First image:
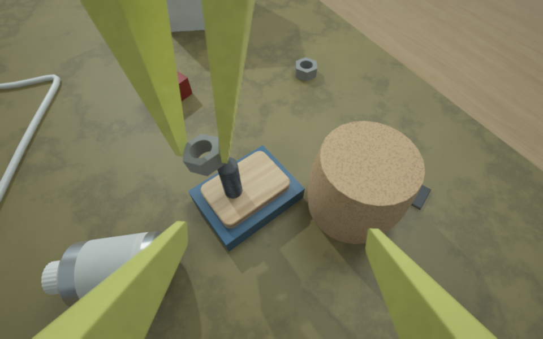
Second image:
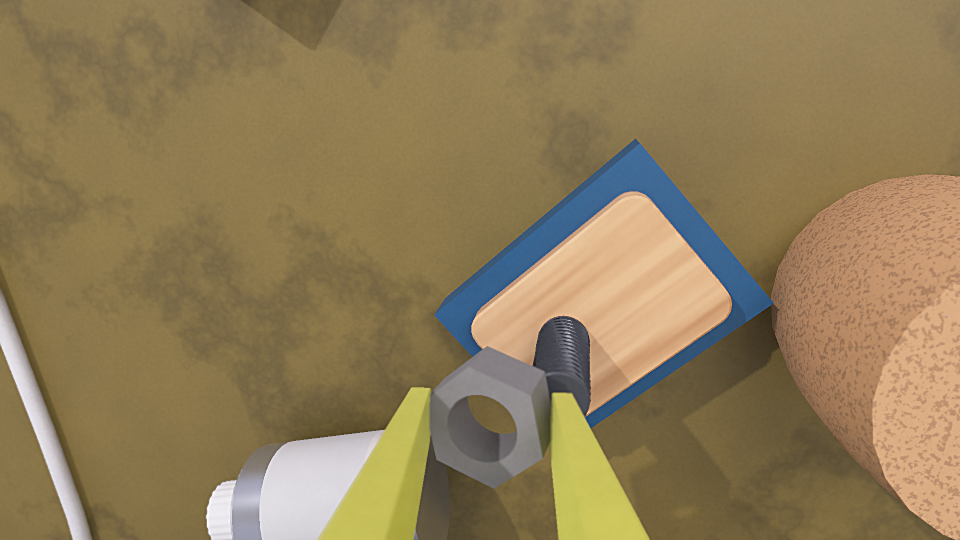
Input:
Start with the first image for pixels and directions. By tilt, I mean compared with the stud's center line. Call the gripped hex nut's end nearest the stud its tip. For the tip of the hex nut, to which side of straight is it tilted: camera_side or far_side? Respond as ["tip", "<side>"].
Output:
["tip", "camera_side"]
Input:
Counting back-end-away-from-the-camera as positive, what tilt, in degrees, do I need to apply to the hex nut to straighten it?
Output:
-5 degrees
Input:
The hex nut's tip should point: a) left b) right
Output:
a
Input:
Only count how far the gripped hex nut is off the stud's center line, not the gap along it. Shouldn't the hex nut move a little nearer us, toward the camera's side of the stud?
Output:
Yes
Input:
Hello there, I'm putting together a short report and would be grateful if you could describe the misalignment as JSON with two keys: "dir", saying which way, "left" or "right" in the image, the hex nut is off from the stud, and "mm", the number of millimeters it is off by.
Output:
{"dir": "left", "mm": 10}
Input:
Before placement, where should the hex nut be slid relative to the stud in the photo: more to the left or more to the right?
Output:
It should be slid more to the right.
